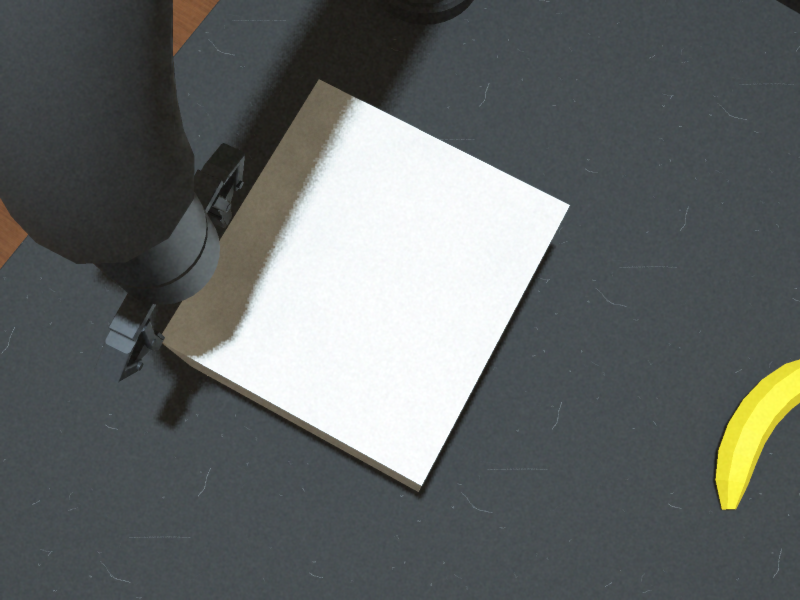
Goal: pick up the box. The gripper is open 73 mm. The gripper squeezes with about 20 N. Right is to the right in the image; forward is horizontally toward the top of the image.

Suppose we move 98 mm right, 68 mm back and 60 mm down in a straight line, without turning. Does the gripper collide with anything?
Yes.
